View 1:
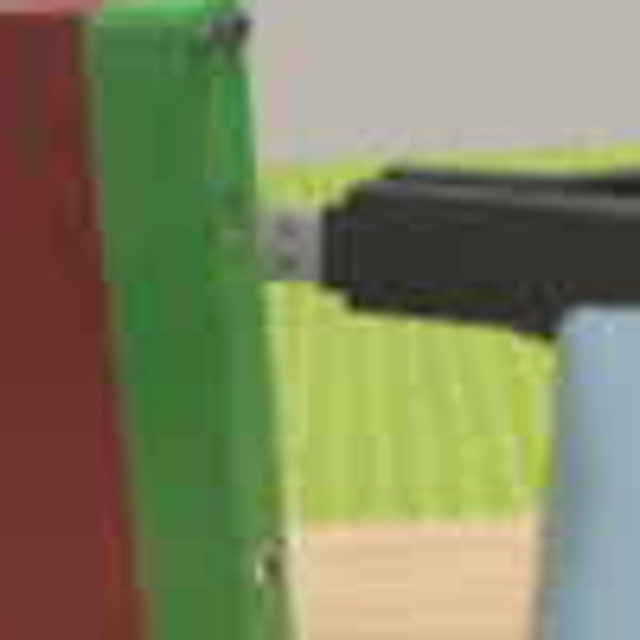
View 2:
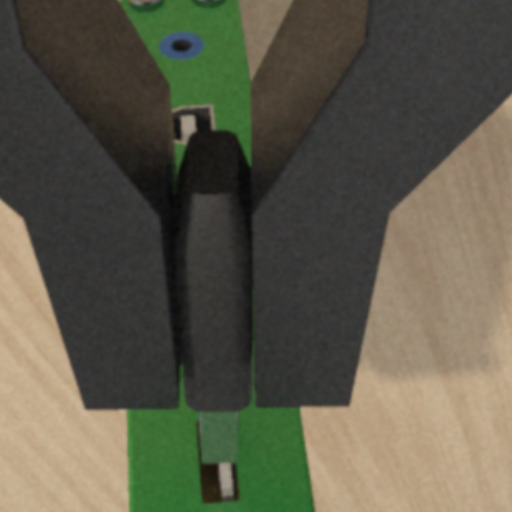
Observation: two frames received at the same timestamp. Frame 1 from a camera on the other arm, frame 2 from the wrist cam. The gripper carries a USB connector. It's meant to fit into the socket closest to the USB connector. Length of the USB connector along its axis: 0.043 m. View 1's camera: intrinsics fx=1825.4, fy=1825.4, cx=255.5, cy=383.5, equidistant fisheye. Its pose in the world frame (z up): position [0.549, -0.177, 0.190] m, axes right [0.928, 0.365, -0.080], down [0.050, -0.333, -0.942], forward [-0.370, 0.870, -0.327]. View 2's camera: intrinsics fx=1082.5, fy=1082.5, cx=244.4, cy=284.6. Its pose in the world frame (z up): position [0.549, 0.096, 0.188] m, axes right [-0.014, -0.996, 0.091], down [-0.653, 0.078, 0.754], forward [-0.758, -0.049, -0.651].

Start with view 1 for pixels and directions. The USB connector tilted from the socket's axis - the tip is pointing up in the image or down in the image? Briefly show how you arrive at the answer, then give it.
Tip at (258, 242)
10 mm back along its center line: (315, 245)
If it were straight, that would be at (315, 243)
The difference has a component of 2.6 px down in the image
At about 6.1 px/mm, that's 2.6 / 6.1 = 0.4 mm
Its rear end leans asin(0.4 / 10) = 2° that way, so its tip points up in the image
Answer: Up
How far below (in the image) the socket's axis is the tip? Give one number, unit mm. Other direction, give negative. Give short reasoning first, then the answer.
Tip at (258, 242), socket at (236, 225)
Gap along the axis ≈ 4.1 mm
Pushed straight in, it lands at (236, 241)
Its miss has a component of 16.3 px down in the image
Scale that way ≈ 5.99 px/mm
Offset = 16.3 / 5.99 = 2.7 mm
Answer: 2.7
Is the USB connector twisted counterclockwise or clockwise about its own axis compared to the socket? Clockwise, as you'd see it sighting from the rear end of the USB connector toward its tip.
Clockwise
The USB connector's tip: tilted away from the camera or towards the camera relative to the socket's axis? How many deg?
0 deg
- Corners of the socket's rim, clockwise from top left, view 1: (227, 193), (238, 186), (244, 256), (234, 264)
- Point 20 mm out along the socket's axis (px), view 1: (349, 227)
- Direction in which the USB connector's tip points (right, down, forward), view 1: [-0.92, -0.09, 0.37]
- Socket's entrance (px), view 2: (217, 459)
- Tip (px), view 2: (220, 423)
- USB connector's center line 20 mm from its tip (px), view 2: (217, 317)
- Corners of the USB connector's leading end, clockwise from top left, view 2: (203, 385), (238, 385), (238, 464), (201, 464)
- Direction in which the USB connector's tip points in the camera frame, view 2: [0.00, 0.68, 0.73]
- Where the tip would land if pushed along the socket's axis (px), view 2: (221, 441)
